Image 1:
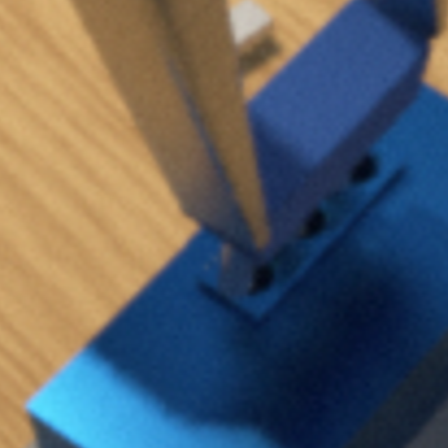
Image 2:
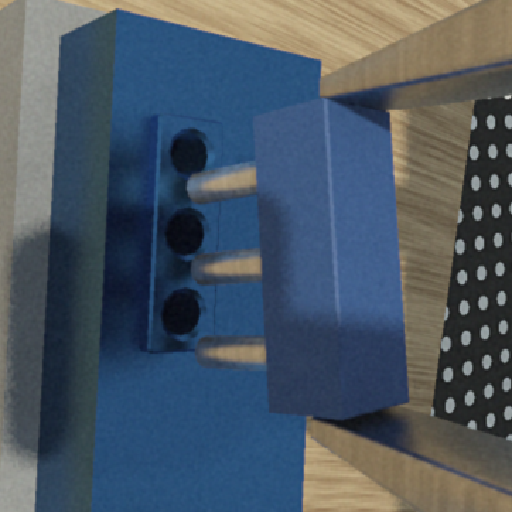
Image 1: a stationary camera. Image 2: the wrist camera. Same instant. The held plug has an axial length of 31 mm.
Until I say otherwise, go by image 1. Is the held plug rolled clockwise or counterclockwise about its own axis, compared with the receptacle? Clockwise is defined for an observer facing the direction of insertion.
Counterclockwise
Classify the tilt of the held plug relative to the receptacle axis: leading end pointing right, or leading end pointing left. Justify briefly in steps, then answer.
Leading end at (284, 230)
30 mm back along its center line: (314, 103)
If it were straight, that would be at (274, 100)
The difference has a component of 39.5 px right
At about 7.67 px/mm, that's 39.5 / 7.67 = 5.1 mm
Its rear end leans asin(5.1 / 30) = 10° that way, so its leading end points left
=> Left
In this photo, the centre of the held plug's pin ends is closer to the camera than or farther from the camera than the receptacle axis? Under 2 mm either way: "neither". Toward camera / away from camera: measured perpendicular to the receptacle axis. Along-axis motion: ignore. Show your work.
Image 1: leading end at (284, 230), receptacle at (303, 216)
Image 2: leading end at (203, 269), receptacle at (188, 234)
Let g be the gap along the axis, d the offset away from image 1's camera, and s the offset to the right in image 1
s ≈ -2.8 mm
In image 1 it looks -1.8 mm out along the axis: 0.57 g + 0.82 d + 0.01 s = -1.8
In image 2 it looks 2.3 mm out along the axis: 0.51 g - 0.55 d + 0.66 s = 2.3
Solving: g = 3.3 mm, d = -4.5 mm
=> Closer
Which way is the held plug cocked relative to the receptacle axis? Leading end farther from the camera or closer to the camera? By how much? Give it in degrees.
Farther, 1°
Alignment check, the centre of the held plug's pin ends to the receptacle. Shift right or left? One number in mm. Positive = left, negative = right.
-2.8
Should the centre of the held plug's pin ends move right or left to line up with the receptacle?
Right
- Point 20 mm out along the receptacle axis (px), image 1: (298, 133)
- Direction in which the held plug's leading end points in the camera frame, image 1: [-0.17, 0.49, 0.86]
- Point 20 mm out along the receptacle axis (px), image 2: (268, 234)
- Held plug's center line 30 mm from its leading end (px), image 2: (364, 255)
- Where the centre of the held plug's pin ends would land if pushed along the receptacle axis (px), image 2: (191, 268)
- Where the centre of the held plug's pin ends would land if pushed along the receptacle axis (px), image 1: (285, 243)
